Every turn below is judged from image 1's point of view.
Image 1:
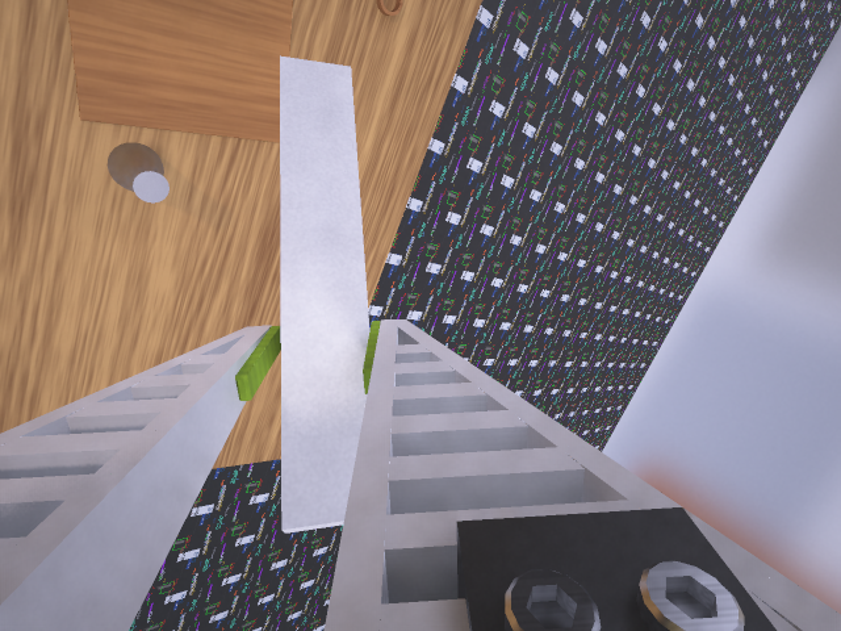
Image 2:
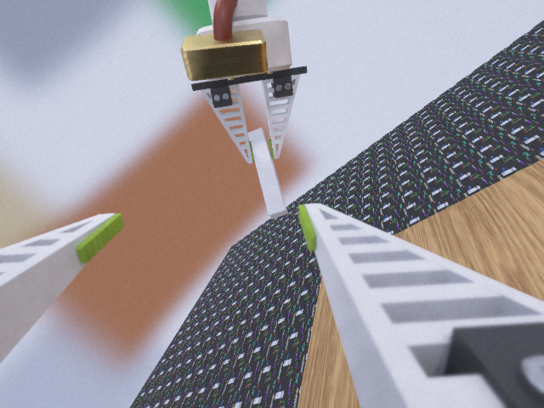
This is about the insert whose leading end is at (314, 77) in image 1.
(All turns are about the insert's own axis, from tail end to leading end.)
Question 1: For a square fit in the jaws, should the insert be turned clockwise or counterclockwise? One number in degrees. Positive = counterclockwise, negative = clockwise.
15
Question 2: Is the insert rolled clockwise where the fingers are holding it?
yes
